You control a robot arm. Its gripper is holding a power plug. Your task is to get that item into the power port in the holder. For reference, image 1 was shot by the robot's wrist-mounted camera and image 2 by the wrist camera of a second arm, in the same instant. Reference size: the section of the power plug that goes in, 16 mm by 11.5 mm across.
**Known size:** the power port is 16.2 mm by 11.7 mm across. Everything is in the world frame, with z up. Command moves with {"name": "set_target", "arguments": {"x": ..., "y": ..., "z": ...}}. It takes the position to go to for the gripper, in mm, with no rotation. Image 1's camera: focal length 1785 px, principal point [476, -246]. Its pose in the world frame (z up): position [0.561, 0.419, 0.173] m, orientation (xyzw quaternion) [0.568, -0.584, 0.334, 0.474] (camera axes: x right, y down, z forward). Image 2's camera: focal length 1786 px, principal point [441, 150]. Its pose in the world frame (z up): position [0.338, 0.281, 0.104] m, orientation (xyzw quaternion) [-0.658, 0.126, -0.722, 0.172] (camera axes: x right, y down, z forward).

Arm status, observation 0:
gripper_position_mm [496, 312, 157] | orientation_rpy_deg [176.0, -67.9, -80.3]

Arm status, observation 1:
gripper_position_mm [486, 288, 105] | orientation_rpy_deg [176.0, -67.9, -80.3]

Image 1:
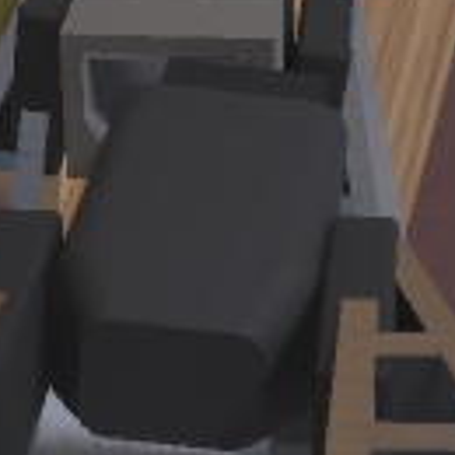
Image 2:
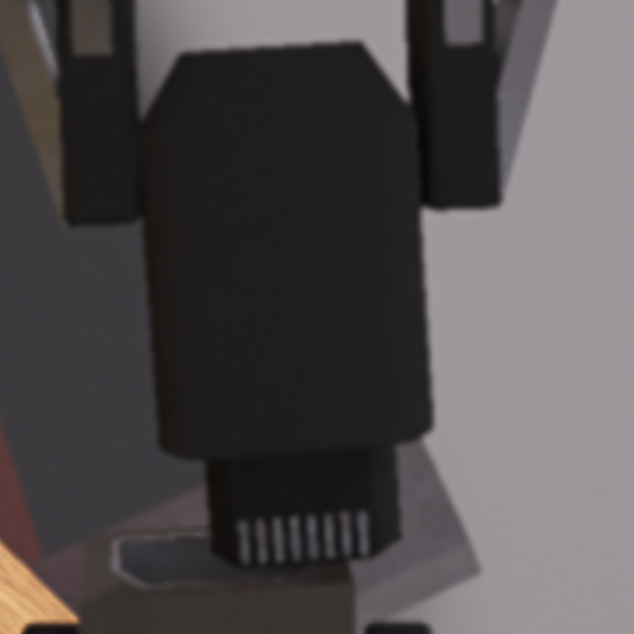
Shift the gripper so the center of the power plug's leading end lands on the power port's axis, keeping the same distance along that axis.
{"name": "set_target", "arguments": {"x": 486, "y": 291, "z": 98}}
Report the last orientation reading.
[176.0, -67.9, -80.3]
